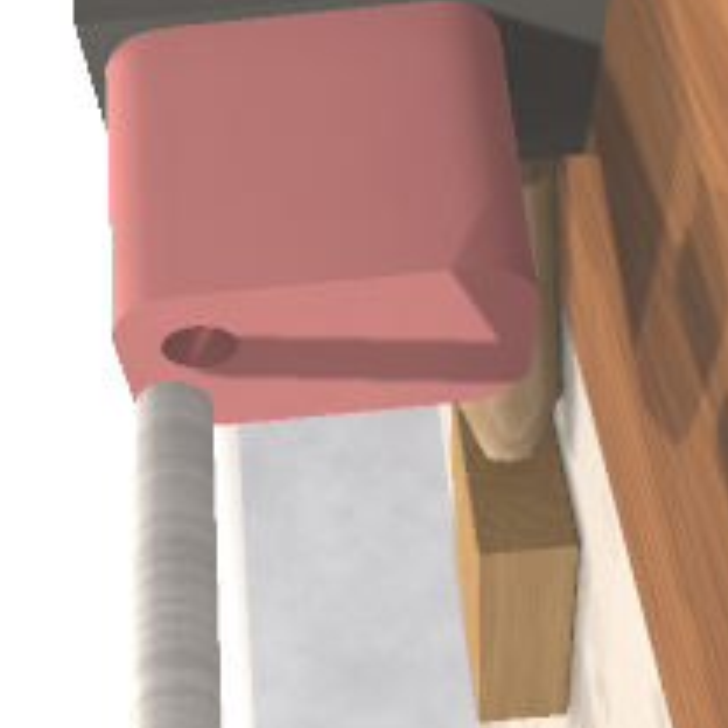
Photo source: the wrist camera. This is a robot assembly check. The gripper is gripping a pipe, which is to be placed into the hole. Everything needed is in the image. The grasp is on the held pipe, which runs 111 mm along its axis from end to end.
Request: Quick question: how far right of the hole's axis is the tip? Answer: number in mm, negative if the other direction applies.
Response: -4
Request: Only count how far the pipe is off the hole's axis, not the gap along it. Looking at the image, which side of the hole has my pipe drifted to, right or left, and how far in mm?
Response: Left, 4 mm
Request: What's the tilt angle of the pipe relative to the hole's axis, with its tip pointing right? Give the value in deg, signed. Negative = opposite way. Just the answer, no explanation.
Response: 1.2
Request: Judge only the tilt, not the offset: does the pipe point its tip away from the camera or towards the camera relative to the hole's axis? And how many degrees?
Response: away, 14.3°
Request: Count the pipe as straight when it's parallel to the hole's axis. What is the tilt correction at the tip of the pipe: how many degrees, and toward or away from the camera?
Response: 14.3° toward the camera
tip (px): [173, 408]
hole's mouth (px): [200, 347]
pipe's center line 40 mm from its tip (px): [175, 661]
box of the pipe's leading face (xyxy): [134, 381, 212, 434]
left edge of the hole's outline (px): [161, 348]
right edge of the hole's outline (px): [239, 346]
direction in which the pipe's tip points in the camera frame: [-0.07, -0.80, 0.60]
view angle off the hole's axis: 58.4°
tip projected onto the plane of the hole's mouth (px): [171, 346]
